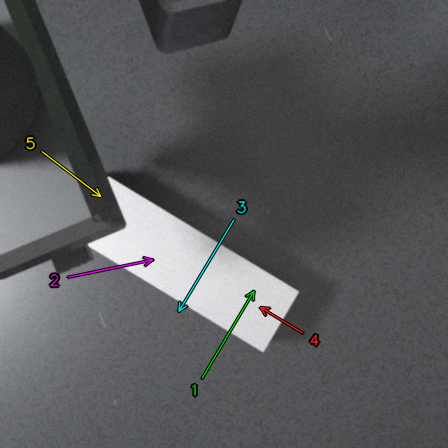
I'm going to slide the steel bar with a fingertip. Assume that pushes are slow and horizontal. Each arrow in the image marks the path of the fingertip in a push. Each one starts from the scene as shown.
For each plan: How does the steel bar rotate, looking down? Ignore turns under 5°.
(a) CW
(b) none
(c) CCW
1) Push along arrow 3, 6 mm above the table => a
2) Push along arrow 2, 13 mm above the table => a
